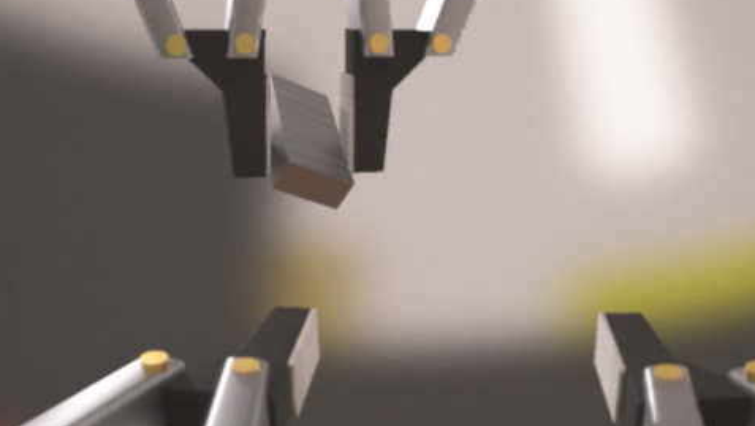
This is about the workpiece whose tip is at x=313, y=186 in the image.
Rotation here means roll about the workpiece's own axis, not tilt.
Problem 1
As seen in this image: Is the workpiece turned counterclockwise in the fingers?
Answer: No
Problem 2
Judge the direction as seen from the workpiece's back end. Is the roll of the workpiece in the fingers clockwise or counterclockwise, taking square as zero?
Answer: Counterclockwise
